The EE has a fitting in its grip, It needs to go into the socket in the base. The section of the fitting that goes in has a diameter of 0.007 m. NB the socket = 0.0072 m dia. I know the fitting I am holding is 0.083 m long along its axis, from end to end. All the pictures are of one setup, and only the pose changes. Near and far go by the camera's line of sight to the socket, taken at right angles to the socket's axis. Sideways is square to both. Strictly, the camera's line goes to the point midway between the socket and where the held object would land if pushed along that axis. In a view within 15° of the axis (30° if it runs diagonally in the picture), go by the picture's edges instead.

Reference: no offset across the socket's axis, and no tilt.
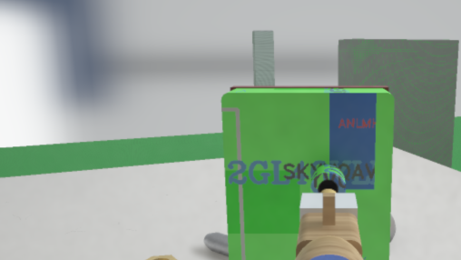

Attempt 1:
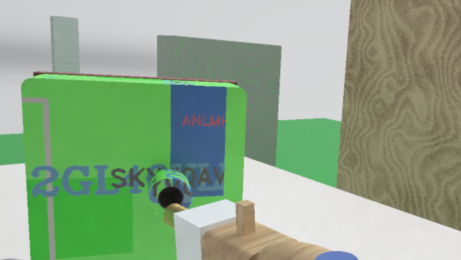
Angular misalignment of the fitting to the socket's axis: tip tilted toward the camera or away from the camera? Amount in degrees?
Toward, 3.0°
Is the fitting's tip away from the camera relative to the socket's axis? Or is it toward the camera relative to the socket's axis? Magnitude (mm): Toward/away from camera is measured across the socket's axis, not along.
Away, 4 mm
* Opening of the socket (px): (170, 198)
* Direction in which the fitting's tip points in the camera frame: [-0.71, -0.16, 0.68]

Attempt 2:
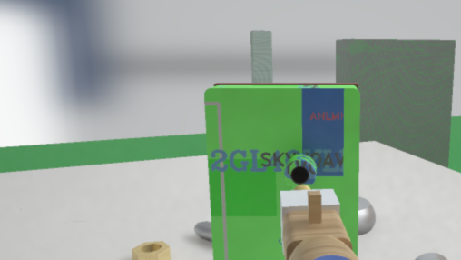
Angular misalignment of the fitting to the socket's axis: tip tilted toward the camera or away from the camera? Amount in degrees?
Toward, 0.1°
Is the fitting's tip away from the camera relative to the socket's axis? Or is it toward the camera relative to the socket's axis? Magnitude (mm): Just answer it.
Toward, 2 mm
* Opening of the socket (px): (299, 175)
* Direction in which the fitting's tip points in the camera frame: [-0.14, -0.24, 0.96]

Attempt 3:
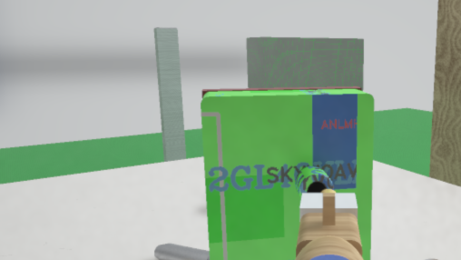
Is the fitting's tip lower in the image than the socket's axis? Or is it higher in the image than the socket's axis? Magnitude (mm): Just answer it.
Higher, 1 mm
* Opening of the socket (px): (317, 191)
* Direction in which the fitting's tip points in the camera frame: [0.00, -0.21, 0.98]

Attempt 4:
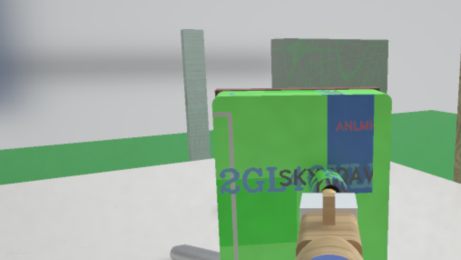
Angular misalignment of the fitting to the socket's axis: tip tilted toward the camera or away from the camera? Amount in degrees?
Away, 4.0°
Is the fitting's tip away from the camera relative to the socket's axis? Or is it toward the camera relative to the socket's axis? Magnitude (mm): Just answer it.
Toward, 1 mm
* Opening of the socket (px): (330, 195)
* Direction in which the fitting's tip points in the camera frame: [0.00, -0.21, 0.98]

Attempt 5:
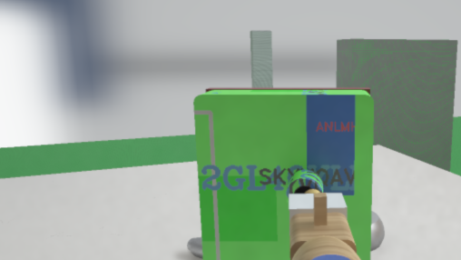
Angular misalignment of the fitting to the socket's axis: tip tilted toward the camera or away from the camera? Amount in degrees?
Away, 0.6°
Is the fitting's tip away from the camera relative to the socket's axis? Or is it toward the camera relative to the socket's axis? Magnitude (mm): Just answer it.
0 mm
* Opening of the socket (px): (304, 196)
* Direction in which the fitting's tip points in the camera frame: [-0.08, -0.21, 0.97]

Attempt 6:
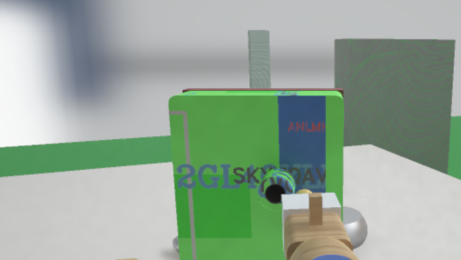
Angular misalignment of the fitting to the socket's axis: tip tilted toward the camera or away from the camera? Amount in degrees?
Away, 1.9°
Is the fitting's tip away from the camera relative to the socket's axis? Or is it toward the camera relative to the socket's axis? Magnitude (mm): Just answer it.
Toward, 4 mm
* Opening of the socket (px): (275, 194)
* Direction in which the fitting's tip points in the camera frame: [-0.13, -0.21, 0.97]

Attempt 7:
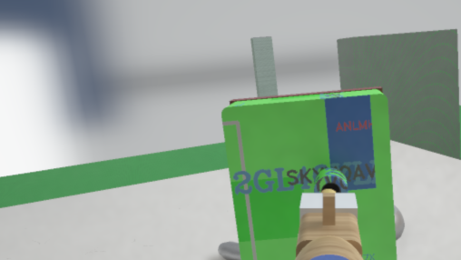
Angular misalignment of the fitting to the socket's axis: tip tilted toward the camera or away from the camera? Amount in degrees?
0.0°
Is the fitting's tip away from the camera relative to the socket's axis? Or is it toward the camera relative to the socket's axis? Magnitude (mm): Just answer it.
Toward, 3 mm
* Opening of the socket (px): (330, 192)
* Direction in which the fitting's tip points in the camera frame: [0.00, -0.21, 0.98]
